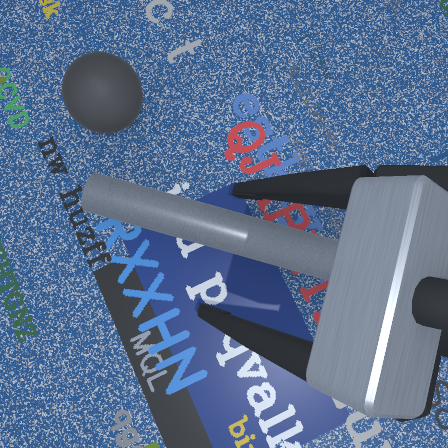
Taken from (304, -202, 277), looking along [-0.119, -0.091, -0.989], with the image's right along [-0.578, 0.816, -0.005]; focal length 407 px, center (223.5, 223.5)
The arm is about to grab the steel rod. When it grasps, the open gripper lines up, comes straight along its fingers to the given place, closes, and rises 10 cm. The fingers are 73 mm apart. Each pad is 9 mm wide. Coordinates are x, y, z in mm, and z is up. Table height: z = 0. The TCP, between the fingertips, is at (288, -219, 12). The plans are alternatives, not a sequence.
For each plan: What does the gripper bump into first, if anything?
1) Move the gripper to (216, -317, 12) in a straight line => The steel rod
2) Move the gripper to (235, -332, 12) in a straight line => The steel rod
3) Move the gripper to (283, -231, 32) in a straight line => Nothing
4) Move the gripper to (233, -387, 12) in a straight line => The steel rod
